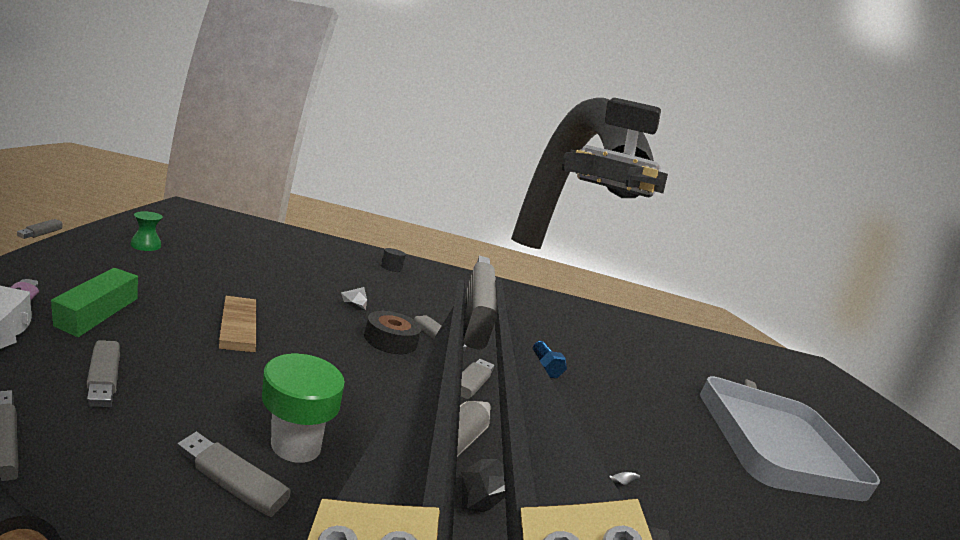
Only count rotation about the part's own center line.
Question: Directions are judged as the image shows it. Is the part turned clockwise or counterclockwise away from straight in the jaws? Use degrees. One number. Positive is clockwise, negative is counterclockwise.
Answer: 17
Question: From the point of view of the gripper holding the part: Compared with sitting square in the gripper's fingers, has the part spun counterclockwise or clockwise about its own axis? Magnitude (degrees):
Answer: 17° clockwise
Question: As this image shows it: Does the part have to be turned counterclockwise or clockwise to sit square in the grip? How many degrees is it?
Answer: 17° counterclockwise
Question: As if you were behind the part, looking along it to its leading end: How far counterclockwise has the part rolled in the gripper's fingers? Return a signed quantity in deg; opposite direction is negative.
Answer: -17
